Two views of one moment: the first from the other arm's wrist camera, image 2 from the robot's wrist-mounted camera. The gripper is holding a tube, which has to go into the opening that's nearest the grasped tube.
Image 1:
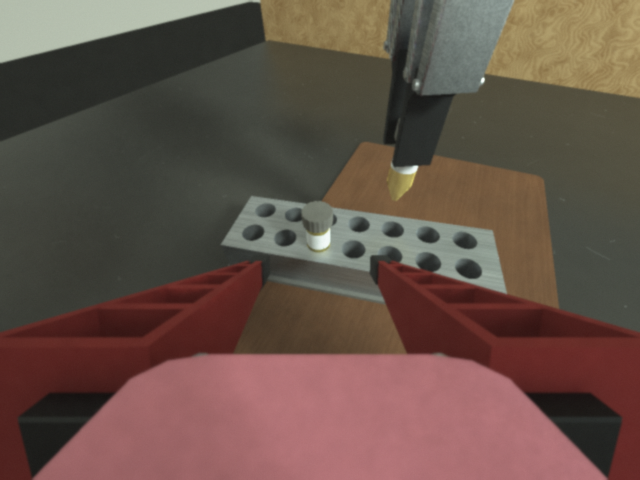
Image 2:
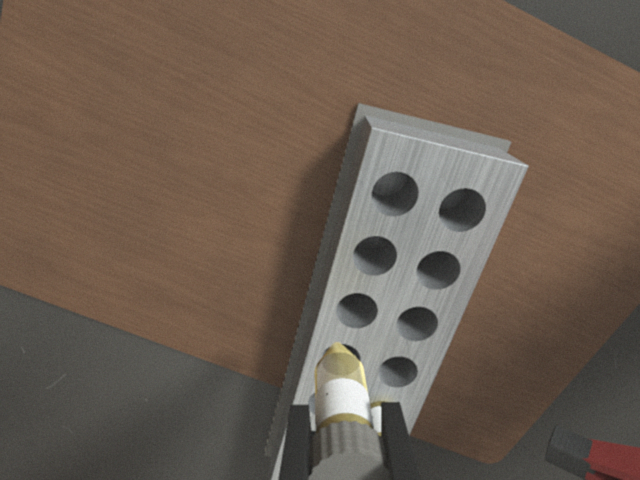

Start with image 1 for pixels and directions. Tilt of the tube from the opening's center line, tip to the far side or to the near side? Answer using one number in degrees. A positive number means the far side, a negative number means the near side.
1
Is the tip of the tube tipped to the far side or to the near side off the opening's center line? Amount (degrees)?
1° to the far side
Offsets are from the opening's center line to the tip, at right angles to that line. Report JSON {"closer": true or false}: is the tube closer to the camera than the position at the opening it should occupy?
{"closer": false}
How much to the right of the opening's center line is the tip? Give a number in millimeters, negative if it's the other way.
-3.9
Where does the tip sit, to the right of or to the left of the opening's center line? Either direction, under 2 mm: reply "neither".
left
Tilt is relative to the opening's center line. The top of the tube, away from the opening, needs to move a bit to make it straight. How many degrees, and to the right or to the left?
3° to the left
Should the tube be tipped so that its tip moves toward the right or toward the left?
Its tip should move toward the right.
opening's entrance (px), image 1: [392, 229]
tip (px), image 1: [394, 198]
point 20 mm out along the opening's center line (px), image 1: [396, 211]
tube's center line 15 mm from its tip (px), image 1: [398, 183]
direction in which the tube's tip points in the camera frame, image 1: [-0.01, 0.64, 0.77]
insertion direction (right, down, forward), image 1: [0.03, 0.66, 0.75]
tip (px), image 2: [336, 346]
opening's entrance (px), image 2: [356, 311]
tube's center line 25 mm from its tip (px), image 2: [340, 390]
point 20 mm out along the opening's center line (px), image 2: [360, 338]
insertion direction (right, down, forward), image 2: [0.04, -0.40, 0.92]
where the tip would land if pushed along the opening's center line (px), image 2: [335, 312]
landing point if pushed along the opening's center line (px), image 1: [389, 221]
